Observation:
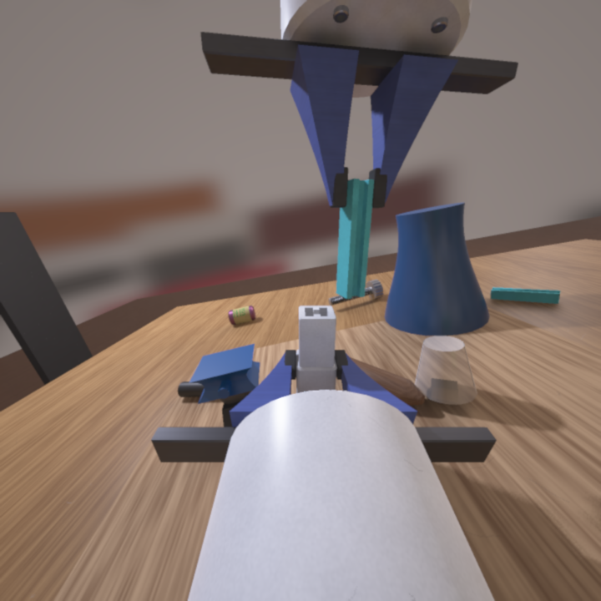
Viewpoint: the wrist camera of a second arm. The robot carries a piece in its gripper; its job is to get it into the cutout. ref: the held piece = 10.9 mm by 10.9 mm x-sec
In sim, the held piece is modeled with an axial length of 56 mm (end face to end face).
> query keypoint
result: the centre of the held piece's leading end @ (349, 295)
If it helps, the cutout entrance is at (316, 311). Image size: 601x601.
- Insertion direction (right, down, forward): [0.00, 0.94, 0.33]
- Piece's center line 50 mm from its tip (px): (356, 194)

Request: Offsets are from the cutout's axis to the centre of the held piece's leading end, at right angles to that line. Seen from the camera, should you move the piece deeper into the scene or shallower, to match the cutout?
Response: Shallower
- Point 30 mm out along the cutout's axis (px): (318, 254)
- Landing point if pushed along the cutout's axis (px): (349, 308)

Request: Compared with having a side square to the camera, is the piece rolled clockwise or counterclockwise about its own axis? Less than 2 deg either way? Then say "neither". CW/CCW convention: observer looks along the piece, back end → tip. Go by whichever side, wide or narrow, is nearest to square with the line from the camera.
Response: Counterclockwise
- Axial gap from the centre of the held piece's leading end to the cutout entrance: 7 mm

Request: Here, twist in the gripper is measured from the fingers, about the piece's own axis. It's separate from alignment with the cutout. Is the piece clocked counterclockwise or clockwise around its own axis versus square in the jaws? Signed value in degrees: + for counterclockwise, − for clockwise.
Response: 13

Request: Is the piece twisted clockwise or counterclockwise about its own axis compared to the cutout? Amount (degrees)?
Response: Counterclockwise, 21 deg

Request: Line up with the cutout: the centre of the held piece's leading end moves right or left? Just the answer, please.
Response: Left

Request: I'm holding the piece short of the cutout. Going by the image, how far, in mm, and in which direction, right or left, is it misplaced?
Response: 17 mm, right
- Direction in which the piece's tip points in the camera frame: [0.00, 0.95, 0.31]
